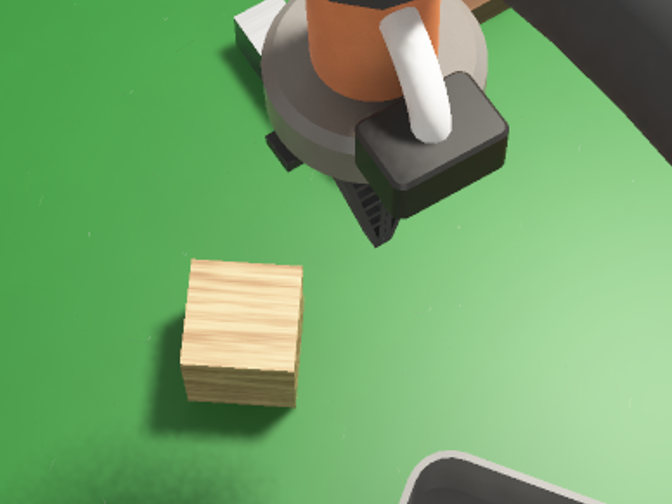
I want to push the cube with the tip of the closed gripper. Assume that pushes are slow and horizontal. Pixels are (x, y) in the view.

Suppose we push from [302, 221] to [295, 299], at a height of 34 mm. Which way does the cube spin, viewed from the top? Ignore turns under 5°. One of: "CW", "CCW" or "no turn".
CW
